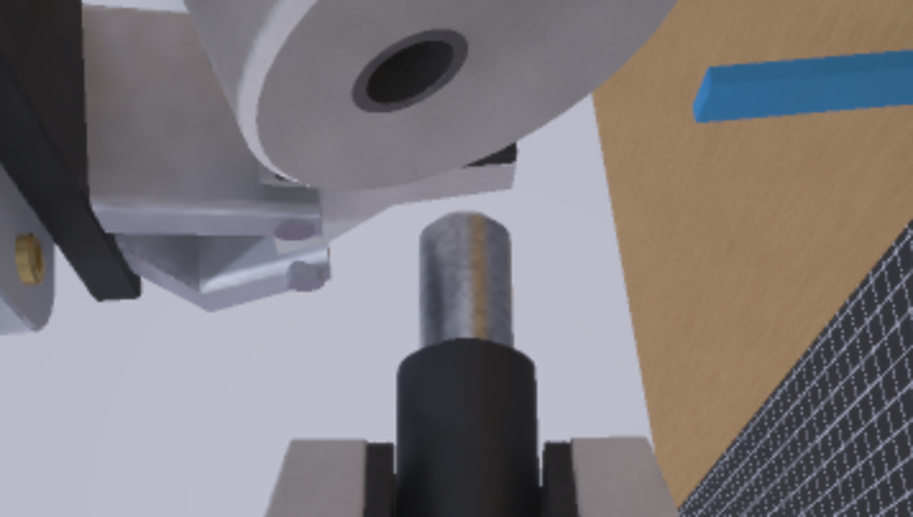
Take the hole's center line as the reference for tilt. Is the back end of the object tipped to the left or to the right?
left
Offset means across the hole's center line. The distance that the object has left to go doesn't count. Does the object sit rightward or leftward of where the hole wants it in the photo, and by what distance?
Leftward, 2 mm
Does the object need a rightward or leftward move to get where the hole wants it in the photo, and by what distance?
Rightward, 2 mm
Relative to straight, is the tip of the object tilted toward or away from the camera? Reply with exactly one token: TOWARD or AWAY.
AWAY
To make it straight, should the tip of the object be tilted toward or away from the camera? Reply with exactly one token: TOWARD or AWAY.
TOWARD
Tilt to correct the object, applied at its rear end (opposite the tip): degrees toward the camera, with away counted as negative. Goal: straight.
-15°
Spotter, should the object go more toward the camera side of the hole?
Yes
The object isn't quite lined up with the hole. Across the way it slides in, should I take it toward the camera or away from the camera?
toward
